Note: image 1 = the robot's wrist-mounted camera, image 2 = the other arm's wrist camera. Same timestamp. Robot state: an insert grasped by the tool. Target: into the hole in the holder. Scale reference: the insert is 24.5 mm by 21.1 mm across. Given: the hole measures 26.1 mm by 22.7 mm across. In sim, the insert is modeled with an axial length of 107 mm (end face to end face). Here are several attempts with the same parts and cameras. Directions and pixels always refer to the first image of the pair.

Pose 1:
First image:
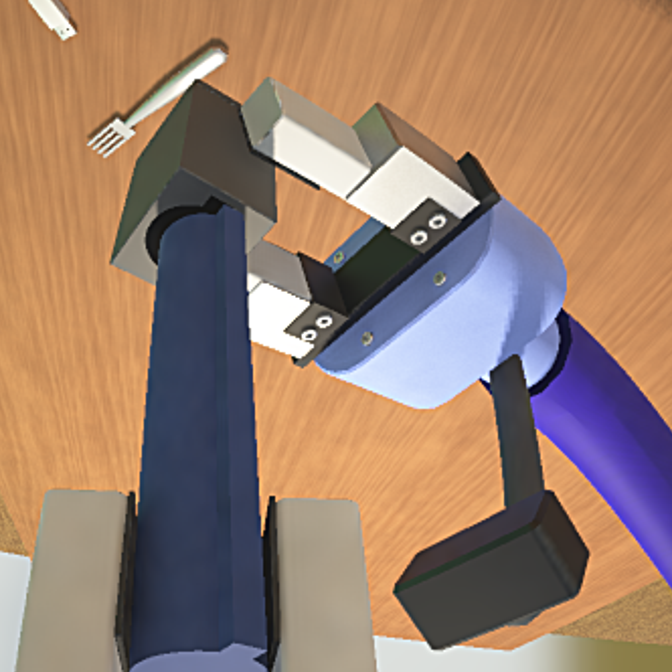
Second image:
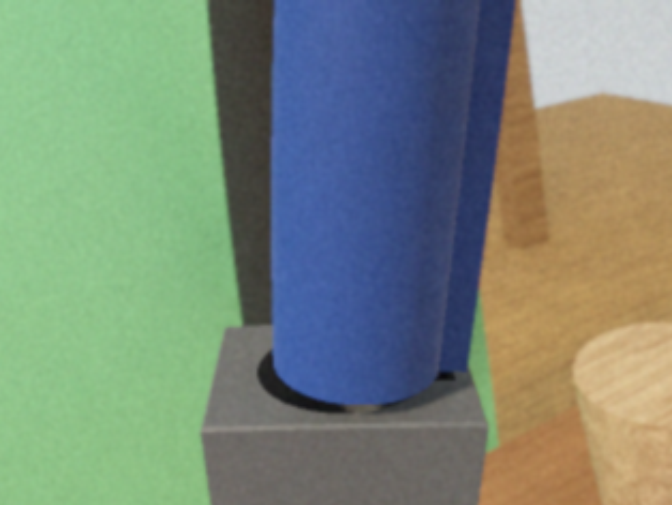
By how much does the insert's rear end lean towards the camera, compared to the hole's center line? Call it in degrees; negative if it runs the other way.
1

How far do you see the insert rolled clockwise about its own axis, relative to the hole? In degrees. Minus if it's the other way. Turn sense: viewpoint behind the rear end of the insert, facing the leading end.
-1

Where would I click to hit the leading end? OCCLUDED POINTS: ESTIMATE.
(202, 249)

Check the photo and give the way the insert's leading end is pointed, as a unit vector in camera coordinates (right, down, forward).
[-0.04, -0.80, 0.60]

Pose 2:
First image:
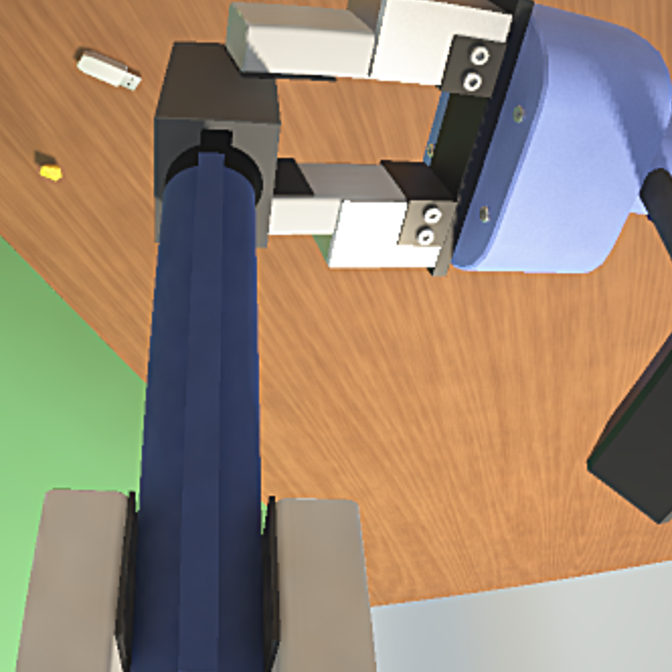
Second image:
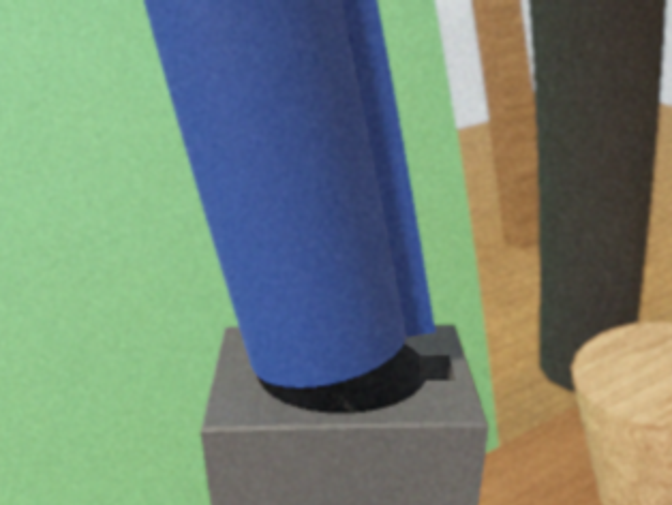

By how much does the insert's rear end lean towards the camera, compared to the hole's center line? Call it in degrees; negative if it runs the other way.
-12

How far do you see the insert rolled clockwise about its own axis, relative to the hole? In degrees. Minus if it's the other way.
0

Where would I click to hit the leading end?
(209, 199)

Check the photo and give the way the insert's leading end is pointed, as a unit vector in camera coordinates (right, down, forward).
[-0.01, -0.90, 0.44]
